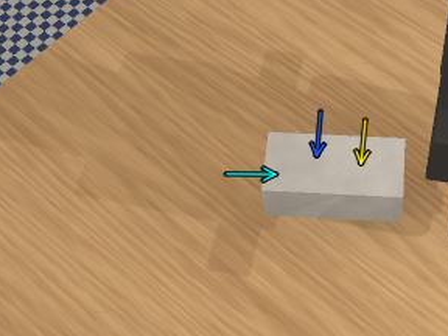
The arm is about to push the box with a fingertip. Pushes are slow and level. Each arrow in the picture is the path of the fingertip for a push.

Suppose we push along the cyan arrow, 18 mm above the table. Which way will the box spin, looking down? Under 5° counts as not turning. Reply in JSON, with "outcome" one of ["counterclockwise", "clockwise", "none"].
{"outcome": "none"}
